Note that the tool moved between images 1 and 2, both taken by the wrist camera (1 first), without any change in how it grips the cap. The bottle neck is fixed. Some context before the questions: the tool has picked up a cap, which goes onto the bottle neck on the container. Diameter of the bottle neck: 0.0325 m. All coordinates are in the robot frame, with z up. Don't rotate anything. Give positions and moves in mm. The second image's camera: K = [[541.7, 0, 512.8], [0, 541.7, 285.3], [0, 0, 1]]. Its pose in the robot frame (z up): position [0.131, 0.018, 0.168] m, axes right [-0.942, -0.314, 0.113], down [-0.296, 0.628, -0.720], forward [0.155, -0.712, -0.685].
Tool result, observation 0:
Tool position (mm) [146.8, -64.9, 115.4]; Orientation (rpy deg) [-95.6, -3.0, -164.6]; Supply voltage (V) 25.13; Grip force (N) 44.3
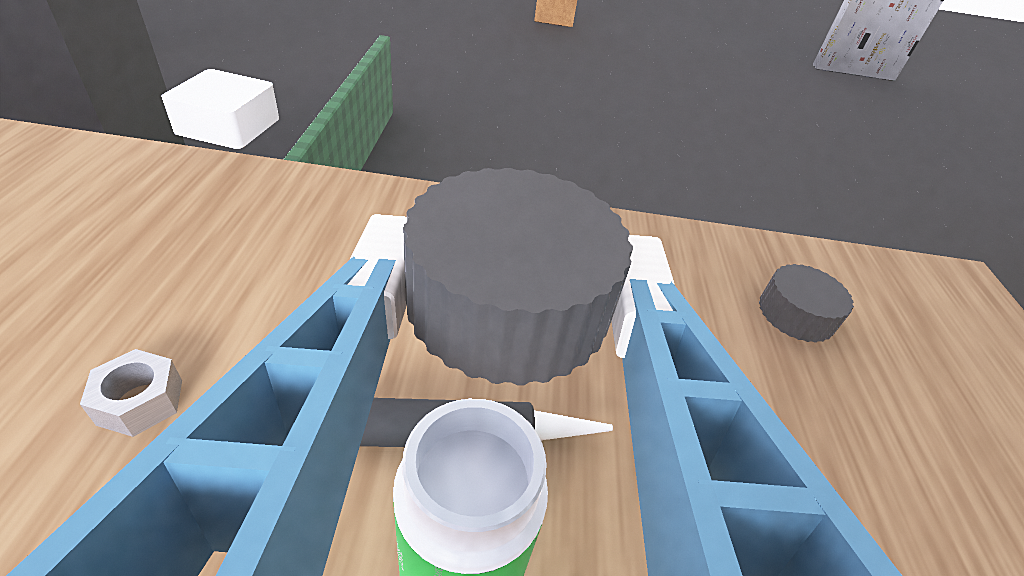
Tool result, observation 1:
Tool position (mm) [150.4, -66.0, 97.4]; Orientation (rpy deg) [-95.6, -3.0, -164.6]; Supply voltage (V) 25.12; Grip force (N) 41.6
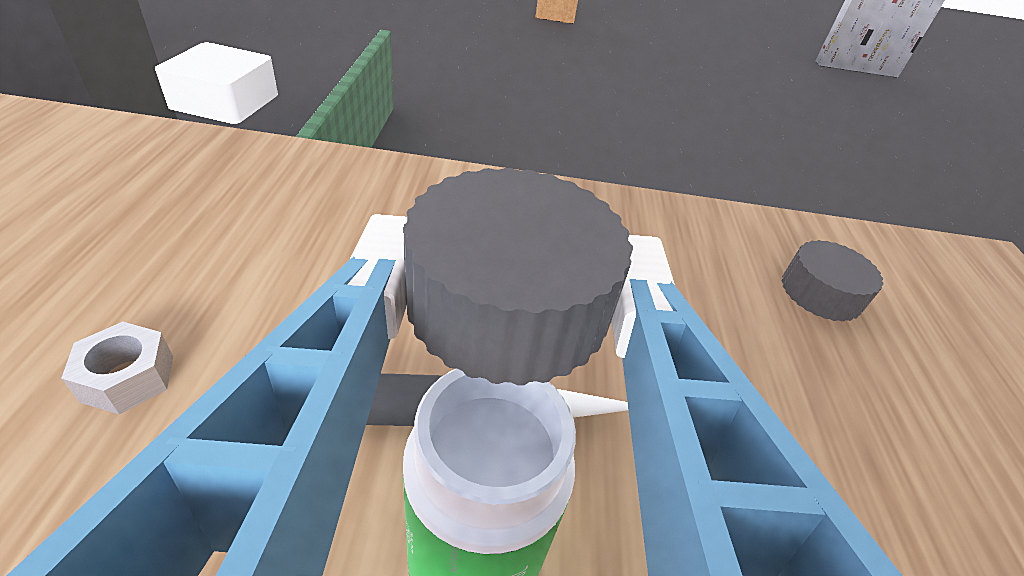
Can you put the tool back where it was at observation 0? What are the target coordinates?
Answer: [146.8, -64.9, 115.4]
